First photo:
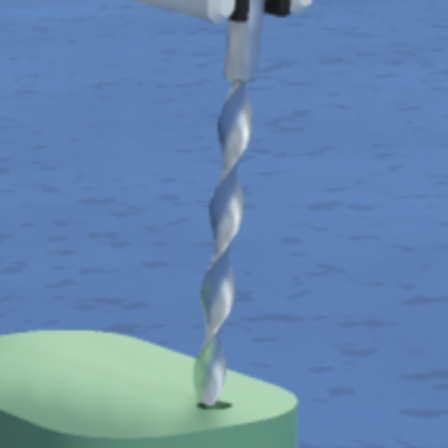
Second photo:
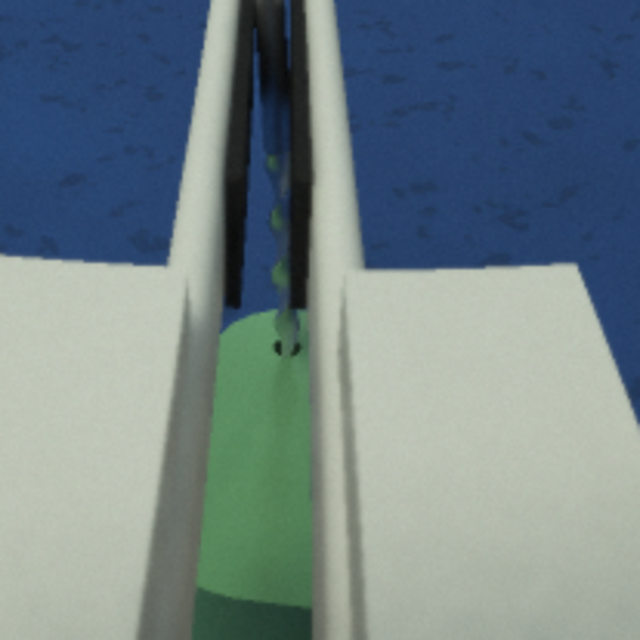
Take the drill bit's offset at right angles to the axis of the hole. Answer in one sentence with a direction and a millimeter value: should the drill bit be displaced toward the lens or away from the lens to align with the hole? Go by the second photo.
It should be displaced 1.1 mm away from the lens.

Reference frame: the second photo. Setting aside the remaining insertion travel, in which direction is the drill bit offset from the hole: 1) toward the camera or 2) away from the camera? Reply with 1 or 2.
1

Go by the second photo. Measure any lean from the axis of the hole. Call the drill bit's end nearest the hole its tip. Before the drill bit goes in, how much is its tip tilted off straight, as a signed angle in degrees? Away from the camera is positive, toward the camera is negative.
-4°

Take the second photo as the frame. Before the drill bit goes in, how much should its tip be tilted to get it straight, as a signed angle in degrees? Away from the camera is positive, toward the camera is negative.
+4°

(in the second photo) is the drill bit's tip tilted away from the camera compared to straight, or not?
no

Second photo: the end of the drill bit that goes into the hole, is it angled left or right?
right

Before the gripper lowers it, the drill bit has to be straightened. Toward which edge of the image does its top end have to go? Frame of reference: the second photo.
Right
